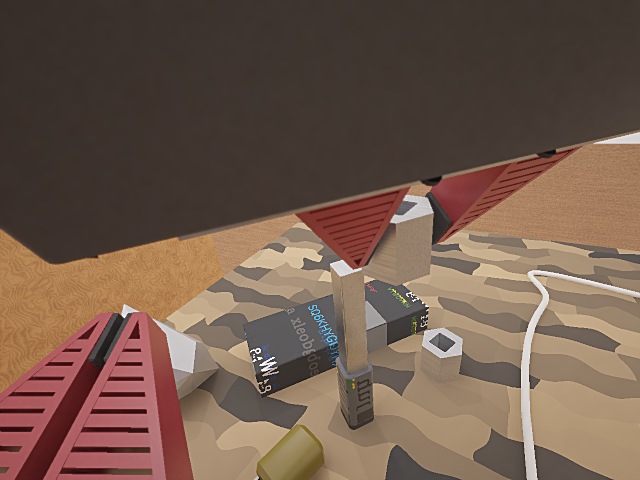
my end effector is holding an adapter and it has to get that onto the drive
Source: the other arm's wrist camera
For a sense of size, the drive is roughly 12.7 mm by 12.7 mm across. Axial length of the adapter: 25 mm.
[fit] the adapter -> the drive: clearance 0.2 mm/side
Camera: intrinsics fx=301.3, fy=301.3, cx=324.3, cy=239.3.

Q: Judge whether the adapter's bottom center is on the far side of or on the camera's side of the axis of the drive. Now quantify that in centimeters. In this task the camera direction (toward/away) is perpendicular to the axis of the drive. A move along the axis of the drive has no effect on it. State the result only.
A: 1.68 cm to the camera's side
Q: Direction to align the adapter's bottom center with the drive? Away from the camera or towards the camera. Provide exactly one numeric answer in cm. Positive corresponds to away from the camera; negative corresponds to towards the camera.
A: 1.68
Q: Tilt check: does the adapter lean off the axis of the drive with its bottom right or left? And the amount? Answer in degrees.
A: 1 degree right
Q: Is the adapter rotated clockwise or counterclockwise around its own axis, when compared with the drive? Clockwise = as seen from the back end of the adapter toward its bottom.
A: counterclockwise
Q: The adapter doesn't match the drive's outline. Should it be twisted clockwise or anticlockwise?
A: clockwise
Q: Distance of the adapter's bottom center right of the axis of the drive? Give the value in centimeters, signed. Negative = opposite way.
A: 2.07
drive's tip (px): (346, 266)
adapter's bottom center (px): (394, 264)
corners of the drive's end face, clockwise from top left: (329, 263), (352, 256), (364, 268), (340, 276)
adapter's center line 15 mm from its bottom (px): (394, 231)
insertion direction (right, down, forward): [0.09, 0.89, 0.46]
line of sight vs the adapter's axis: 57 degrees
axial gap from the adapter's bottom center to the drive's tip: 1.11 cm
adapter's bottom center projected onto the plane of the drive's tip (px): (394, 286)
